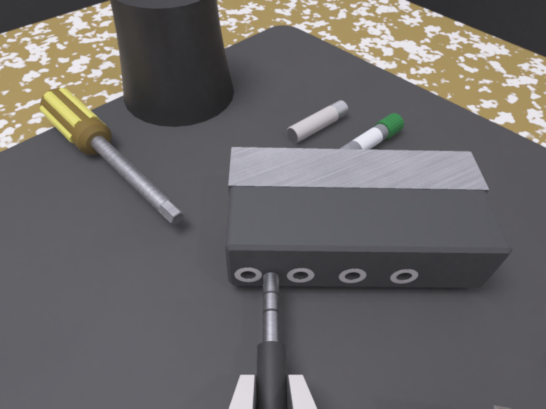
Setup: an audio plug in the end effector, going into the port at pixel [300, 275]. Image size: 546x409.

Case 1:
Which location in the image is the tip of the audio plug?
(271, 274)

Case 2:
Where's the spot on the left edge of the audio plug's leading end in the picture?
(265, 274)

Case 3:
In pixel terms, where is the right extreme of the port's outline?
(308, 275)

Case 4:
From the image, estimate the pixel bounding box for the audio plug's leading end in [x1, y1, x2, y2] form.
[265, 271, 276, 277]

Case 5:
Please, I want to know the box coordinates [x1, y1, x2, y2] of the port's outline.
[292, 271, 308, 279]

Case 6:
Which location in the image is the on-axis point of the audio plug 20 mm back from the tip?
(271, 320)

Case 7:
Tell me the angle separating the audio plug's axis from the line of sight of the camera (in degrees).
59

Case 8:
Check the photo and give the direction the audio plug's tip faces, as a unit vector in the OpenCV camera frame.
[0.00, -0.76, 0.65]

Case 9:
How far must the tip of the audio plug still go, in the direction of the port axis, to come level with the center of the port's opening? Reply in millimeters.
1 mm

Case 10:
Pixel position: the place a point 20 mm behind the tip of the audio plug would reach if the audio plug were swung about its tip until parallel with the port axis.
(271, 320)

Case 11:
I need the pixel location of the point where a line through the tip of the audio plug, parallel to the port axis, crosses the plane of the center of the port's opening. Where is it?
(270, 272)

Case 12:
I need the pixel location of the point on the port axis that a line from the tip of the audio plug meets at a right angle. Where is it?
(300, 277)

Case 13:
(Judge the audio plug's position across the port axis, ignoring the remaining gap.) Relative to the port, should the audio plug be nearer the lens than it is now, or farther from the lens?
Farther

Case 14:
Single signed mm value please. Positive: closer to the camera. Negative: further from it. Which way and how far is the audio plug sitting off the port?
3
